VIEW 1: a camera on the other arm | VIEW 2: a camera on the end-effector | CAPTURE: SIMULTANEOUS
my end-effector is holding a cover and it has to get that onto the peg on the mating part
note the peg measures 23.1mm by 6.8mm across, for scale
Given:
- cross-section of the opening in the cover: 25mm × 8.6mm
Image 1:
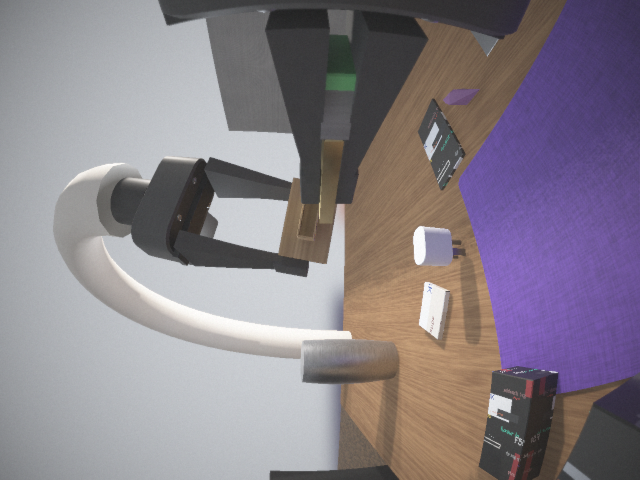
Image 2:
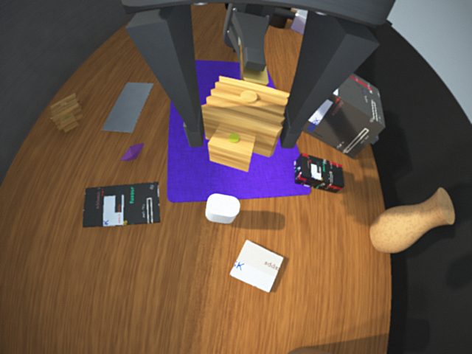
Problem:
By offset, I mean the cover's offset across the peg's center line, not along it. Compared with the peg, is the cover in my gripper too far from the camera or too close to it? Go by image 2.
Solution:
It's too close to the camera.

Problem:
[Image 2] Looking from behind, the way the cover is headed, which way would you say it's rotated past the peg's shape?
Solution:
Counterclockwise.

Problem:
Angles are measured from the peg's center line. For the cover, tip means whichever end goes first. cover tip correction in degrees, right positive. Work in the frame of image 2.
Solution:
-17.2

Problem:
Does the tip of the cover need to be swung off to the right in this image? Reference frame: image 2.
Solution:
No.

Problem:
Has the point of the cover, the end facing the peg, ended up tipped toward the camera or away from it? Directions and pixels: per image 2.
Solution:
Away from it
